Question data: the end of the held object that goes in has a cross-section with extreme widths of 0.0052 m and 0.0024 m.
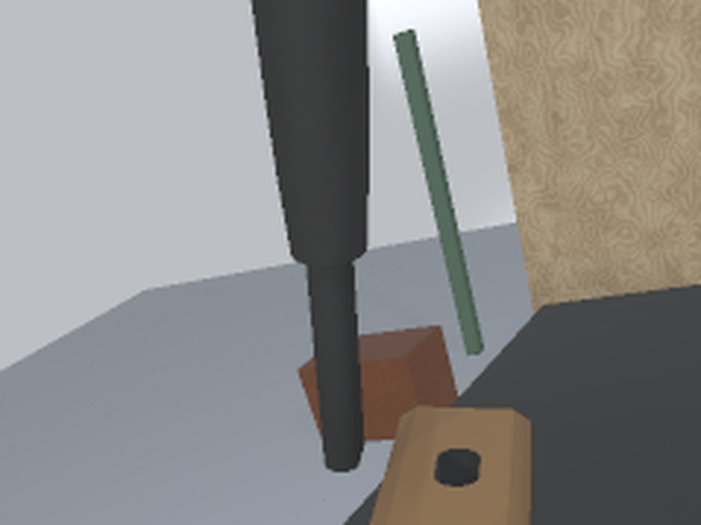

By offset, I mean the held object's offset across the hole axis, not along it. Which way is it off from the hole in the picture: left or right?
Left
